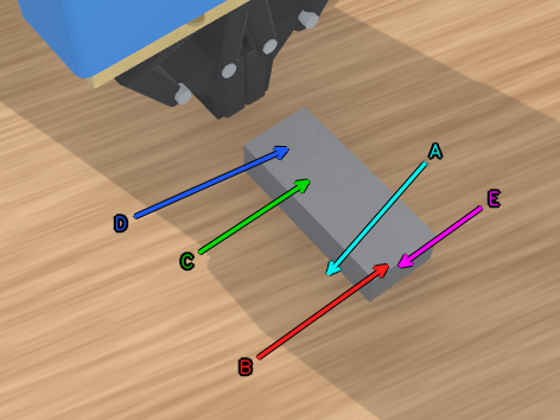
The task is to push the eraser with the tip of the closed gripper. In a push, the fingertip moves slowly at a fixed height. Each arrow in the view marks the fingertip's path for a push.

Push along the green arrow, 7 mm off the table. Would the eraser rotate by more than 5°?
Yes

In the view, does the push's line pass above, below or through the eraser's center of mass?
Above it

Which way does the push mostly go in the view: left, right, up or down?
right

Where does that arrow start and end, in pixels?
From (200, 252) to (307, 181)
